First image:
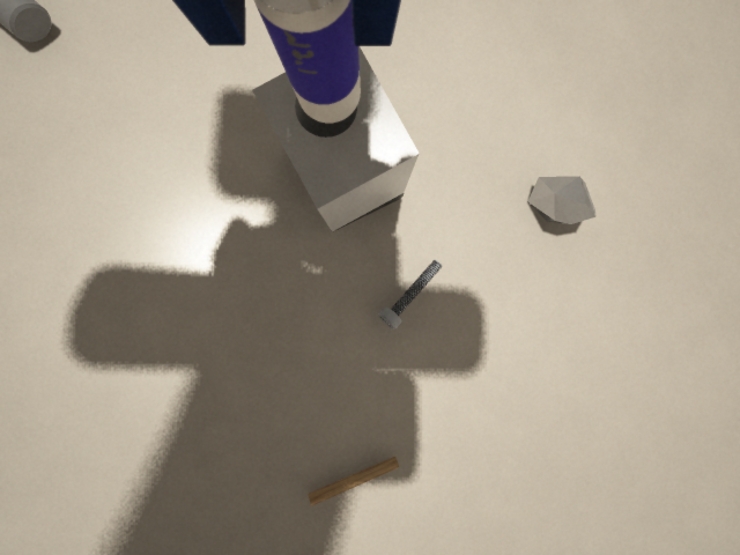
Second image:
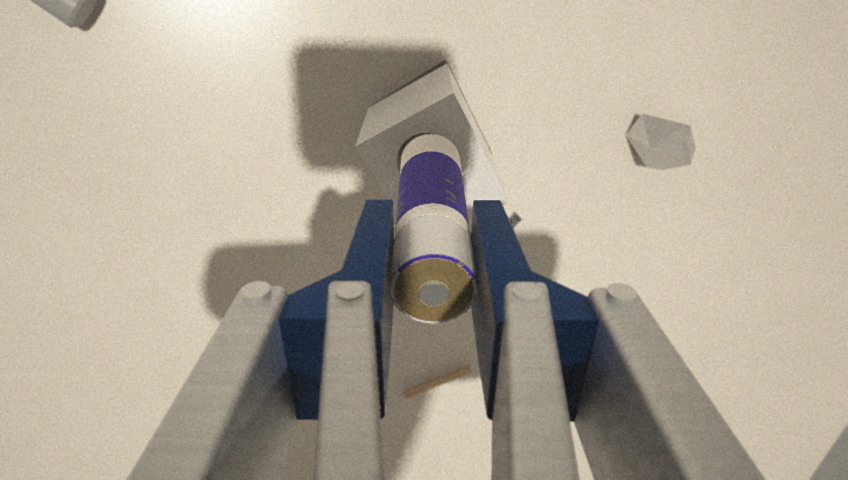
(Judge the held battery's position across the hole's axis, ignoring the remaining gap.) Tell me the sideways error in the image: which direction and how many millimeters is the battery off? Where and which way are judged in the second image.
Right, 1.5 mm
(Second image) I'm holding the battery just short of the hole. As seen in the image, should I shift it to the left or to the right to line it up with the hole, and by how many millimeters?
To the left, 1.5 mm
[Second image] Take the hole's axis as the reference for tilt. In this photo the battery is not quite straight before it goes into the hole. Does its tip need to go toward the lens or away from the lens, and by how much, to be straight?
Away from the lens, 4°
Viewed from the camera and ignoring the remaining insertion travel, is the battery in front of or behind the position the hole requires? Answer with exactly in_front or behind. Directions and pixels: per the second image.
in_front
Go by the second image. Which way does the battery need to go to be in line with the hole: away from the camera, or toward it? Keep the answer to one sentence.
It needs to go away from the camera.
